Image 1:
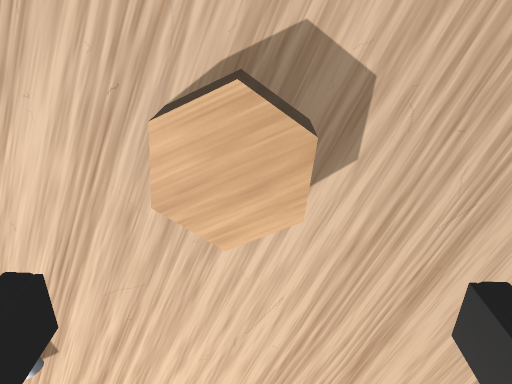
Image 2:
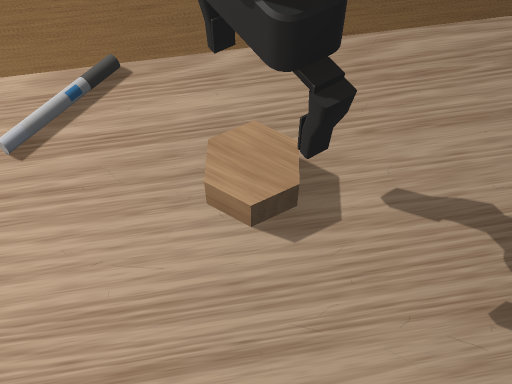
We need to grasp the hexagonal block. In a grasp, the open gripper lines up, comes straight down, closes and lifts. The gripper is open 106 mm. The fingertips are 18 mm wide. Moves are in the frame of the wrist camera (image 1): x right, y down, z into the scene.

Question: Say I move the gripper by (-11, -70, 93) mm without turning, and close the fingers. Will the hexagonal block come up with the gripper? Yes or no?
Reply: Yes
